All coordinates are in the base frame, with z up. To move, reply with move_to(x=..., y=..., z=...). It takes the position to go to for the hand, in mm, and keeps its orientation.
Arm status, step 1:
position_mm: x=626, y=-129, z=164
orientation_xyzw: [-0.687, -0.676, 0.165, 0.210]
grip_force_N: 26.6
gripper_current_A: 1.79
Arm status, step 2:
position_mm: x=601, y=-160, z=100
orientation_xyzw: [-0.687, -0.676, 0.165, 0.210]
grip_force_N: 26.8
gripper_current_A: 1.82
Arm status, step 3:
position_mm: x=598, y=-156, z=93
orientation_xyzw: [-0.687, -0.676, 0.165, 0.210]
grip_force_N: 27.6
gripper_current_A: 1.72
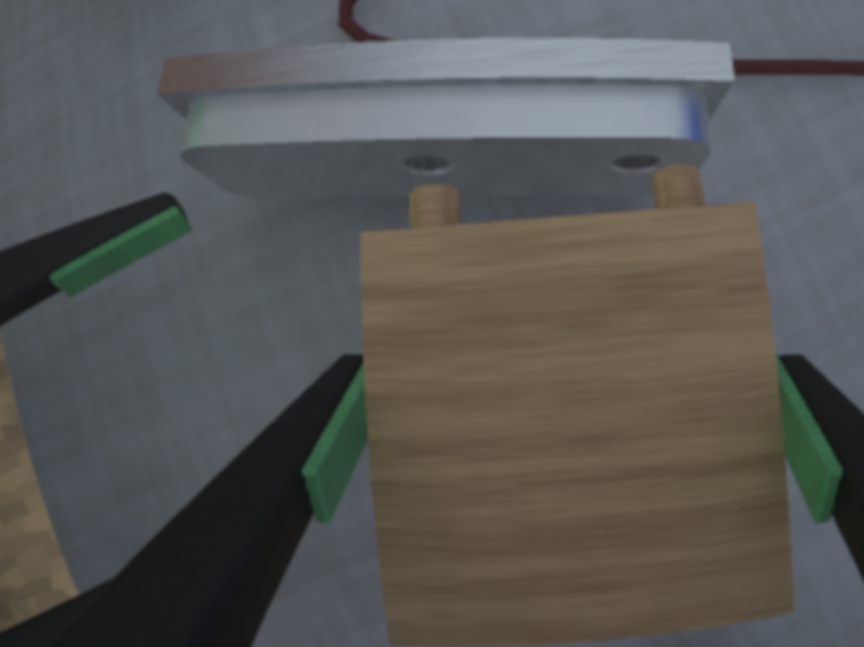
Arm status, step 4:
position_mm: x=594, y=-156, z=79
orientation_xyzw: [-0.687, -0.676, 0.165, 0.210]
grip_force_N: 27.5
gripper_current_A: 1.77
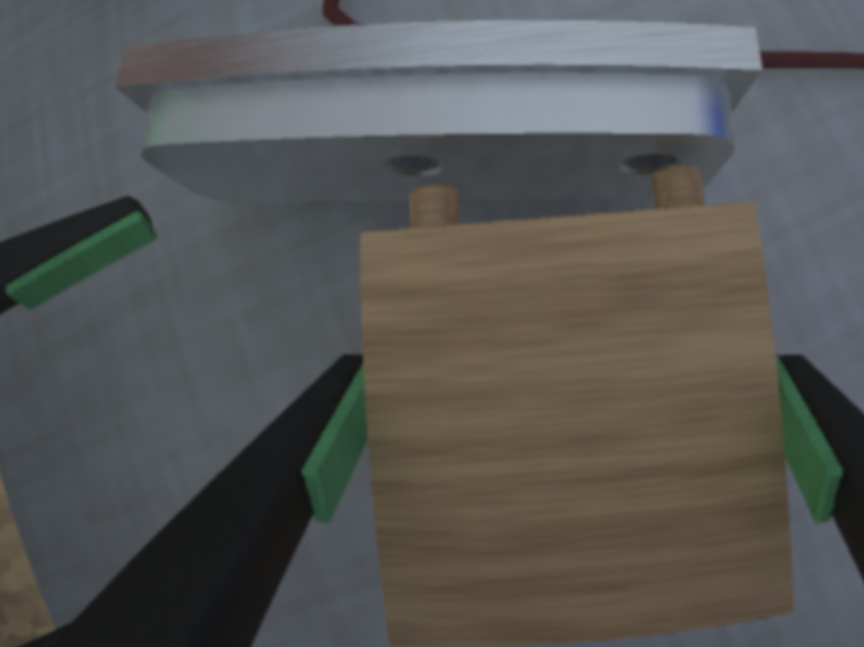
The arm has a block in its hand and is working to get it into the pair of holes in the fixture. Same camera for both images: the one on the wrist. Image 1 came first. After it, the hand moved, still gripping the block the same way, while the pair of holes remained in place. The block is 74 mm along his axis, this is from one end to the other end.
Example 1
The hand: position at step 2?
x=601, y=-160, z=100
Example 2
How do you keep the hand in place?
move_to(x=594, y=-156, z=79)
